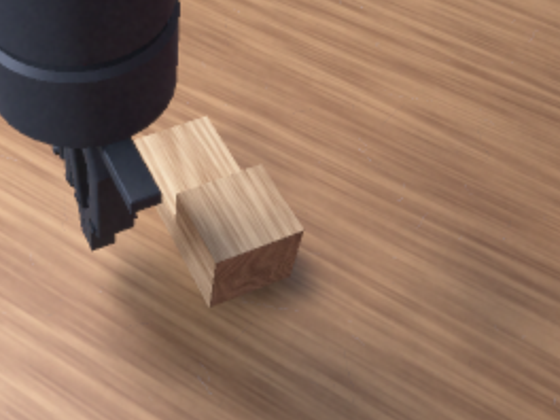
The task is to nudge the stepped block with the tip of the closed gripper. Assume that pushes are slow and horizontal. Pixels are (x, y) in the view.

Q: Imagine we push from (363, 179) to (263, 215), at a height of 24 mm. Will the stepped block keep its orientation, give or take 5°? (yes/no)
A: no
